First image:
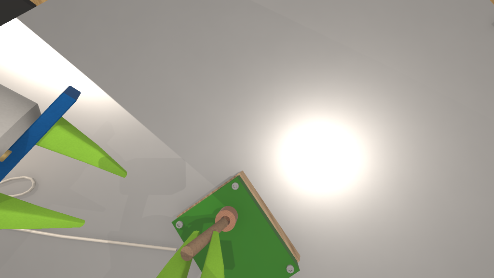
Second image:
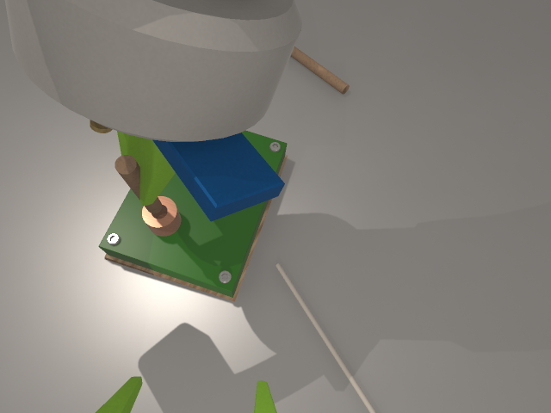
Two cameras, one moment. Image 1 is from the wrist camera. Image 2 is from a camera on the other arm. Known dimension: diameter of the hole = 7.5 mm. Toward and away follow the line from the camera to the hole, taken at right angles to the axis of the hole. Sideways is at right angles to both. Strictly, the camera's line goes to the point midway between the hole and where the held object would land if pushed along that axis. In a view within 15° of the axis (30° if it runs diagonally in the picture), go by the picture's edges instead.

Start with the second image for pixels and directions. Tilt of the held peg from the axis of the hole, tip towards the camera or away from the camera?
away
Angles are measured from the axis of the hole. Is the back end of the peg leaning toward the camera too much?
Yes
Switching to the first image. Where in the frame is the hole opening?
(225, 220)
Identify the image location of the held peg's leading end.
(223, 222)
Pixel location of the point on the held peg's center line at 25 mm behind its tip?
(209, 235)
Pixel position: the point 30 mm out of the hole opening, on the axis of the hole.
(215, 237)
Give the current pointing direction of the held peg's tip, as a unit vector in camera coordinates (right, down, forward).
[0.24, 0.11, 0.96]
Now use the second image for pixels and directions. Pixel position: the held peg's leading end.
(154, 206)
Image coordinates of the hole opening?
(159, 211)
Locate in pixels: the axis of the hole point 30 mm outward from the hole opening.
(143, 181)
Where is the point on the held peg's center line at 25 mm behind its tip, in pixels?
(142, 189)
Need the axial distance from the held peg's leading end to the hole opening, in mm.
7.1
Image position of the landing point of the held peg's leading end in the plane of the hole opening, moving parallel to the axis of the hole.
(157, 212)
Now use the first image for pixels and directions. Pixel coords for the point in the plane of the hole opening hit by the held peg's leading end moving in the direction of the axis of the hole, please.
(225, 219)
